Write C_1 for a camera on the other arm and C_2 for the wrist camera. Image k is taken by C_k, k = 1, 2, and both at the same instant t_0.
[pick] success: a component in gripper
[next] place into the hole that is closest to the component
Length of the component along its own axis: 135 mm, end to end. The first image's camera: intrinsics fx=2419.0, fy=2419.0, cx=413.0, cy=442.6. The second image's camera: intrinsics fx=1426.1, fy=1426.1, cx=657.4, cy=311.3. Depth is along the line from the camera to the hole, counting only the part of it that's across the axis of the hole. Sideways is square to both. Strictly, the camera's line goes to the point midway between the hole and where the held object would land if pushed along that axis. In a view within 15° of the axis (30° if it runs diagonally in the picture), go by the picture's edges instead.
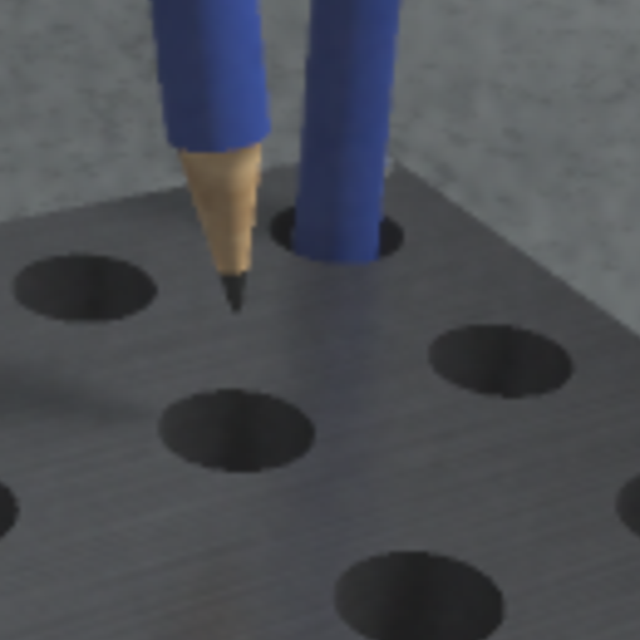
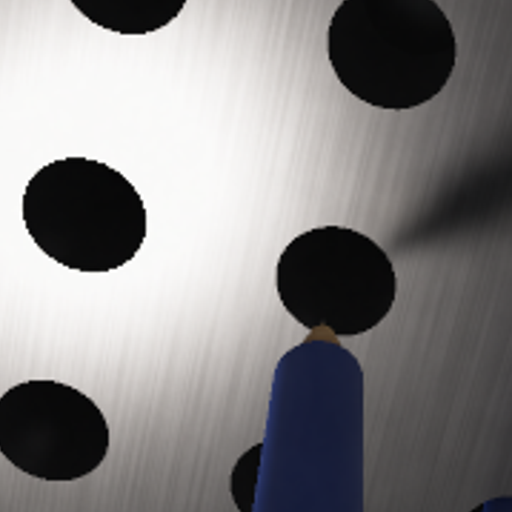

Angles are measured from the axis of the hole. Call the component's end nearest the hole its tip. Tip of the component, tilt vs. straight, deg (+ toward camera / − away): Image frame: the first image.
4°
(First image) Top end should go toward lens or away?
toward
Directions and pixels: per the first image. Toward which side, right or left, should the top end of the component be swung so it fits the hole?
right
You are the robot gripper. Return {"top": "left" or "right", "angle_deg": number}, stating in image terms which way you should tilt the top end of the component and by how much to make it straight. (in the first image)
{"top": "right", "angle_deg": 9}
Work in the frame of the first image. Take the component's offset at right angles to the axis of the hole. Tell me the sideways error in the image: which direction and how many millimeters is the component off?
Left, 0.7 mm
